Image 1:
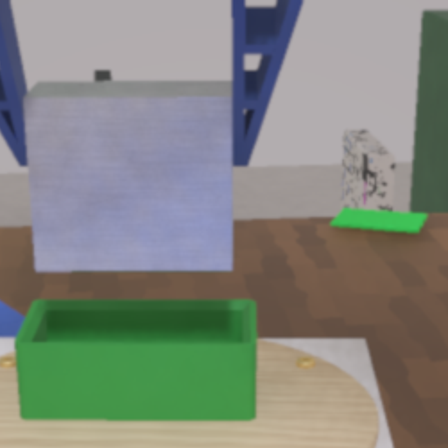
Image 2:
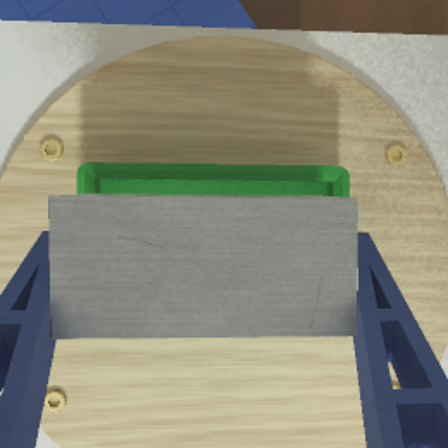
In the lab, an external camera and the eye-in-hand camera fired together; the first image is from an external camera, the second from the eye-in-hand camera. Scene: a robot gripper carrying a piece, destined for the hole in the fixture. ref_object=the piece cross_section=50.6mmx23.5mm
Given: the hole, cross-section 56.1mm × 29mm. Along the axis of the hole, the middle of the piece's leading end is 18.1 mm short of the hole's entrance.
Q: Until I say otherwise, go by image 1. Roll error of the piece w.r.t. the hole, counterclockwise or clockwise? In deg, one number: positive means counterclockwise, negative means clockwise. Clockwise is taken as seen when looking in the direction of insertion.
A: 0
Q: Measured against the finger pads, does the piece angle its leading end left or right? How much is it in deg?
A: 0 degrees
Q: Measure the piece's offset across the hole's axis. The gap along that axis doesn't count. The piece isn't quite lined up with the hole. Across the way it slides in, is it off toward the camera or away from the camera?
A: toward
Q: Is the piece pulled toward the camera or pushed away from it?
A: pulled
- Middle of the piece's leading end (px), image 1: (137, 257)
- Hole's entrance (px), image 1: (139, 321)
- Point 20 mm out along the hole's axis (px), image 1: (137, 249)
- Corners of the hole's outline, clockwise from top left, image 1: (45, 303), (242, 303), (242, 340), (28, 339)
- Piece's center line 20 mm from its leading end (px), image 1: (134, 182)
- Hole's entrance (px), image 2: (215, 241)
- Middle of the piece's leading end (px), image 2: (213, 249)
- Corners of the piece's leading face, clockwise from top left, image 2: (92, 193), (331, 196), (329, 302), (93, 303)
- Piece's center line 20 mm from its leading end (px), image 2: (211, 256)
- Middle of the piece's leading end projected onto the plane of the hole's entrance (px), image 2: (215, 244)
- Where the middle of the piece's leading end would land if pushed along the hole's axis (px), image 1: (139, 321)
